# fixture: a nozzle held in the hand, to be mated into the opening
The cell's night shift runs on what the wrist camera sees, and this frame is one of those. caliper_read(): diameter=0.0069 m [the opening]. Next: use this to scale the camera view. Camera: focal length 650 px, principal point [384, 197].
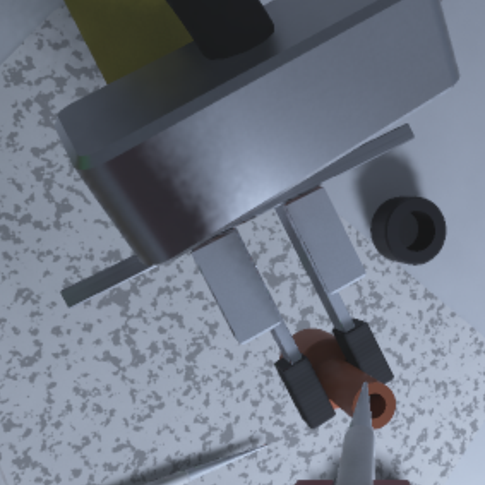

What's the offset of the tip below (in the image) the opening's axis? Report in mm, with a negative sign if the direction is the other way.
-8
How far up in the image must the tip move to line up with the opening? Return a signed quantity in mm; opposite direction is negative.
-8
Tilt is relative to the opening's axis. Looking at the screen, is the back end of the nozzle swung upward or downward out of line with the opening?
downward
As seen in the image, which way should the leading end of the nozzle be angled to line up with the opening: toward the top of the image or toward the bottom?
bottom
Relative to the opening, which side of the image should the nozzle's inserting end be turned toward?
Left
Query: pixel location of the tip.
[365, 383]
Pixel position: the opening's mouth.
[374, 405]
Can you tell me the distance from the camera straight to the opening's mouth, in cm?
19.1 cm
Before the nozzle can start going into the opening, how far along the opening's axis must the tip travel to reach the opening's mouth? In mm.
7 mm
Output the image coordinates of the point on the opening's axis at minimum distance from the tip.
[382, 411]
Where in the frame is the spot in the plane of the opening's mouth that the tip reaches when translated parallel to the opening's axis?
[357, 378]
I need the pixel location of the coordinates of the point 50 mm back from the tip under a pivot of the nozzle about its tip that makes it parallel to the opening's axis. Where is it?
[445, 435]
